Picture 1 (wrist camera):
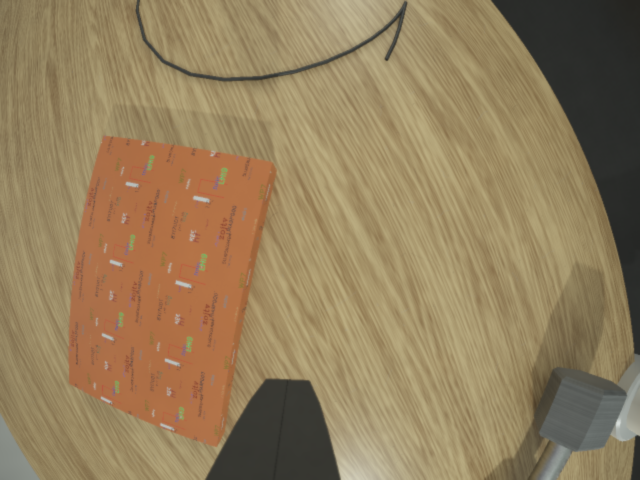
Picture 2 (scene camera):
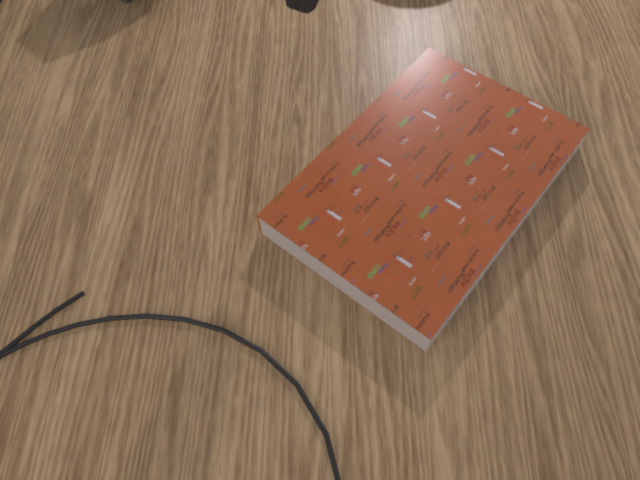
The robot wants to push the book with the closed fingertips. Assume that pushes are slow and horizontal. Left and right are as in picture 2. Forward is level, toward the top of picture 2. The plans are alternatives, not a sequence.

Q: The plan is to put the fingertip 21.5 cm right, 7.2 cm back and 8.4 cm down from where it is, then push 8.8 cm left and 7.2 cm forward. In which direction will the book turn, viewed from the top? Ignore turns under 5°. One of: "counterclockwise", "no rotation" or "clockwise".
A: counterclockwise

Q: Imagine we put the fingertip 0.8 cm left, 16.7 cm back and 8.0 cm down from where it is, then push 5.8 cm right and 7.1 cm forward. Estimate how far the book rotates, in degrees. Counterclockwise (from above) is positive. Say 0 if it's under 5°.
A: 0

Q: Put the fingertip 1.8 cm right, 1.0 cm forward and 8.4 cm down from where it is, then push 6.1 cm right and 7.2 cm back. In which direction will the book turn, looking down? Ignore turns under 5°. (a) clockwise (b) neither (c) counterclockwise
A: b

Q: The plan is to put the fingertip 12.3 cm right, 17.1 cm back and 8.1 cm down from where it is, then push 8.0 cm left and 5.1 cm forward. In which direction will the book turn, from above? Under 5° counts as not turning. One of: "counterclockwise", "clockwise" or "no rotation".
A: clockwise

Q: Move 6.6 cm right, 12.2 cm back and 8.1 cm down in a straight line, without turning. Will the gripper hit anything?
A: Yes.

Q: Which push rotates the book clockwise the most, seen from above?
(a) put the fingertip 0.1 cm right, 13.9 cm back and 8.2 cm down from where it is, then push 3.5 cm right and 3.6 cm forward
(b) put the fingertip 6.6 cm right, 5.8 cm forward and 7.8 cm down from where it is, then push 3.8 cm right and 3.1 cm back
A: (b)

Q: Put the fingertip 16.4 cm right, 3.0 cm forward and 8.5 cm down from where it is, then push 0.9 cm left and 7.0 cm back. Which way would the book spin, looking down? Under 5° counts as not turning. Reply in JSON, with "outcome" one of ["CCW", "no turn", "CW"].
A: {"outcome": "CW"}

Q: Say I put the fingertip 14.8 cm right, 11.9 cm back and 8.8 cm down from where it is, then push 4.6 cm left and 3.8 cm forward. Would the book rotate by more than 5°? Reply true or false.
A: false

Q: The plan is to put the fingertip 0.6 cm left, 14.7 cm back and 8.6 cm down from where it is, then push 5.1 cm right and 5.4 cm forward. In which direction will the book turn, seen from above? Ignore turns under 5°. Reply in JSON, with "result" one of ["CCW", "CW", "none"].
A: {"result": "none"}

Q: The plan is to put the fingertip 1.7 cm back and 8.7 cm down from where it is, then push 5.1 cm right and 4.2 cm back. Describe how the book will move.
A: It slides, and turns counterclockwise by about 10° (seen from above).

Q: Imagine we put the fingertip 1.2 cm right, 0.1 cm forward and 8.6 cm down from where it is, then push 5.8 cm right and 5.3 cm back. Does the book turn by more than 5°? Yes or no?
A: No
